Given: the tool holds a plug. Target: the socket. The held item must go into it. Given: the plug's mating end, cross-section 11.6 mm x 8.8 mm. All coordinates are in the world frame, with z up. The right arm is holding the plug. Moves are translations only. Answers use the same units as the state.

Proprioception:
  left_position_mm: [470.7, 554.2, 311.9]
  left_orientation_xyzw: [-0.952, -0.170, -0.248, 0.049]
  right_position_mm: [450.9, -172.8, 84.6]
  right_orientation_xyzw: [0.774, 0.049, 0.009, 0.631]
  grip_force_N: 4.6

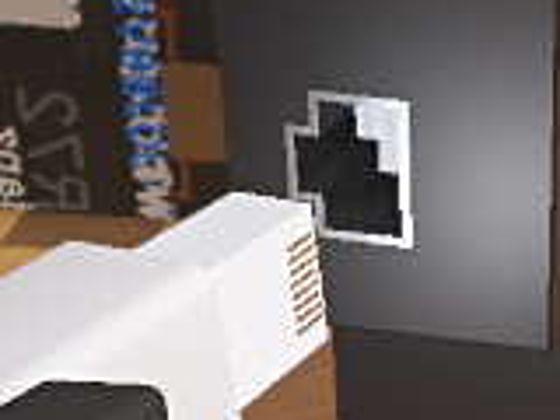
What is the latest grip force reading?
4.6 N
